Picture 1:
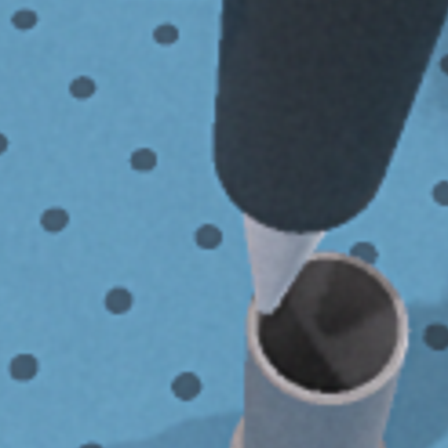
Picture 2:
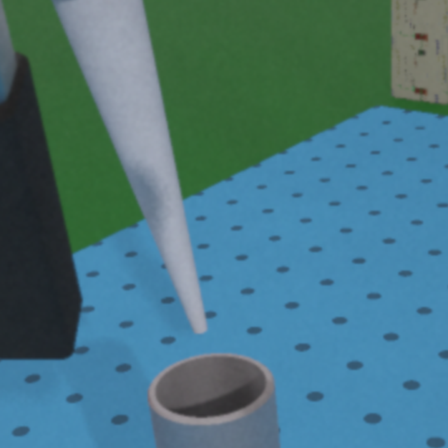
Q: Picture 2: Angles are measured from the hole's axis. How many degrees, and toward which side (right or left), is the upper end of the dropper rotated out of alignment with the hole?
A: 8° to the left
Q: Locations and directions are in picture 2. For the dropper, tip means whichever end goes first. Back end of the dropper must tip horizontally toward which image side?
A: Right
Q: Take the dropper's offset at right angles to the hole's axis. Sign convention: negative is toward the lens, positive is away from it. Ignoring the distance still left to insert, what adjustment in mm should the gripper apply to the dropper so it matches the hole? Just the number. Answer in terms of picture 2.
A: -8
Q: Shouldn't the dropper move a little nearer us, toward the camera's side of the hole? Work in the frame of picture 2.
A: Yes
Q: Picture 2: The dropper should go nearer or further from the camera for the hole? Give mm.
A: Nearer, 8 mm.
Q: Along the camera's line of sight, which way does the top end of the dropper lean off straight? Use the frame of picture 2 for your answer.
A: Toward the camera
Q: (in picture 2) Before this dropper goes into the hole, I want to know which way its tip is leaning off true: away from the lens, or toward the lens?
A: Away from the lens
